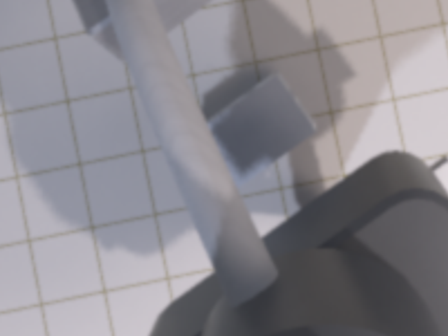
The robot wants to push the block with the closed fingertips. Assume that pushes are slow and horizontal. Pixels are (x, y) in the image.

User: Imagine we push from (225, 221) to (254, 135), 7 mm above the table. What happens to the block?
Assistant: It slides along with almost no turn.
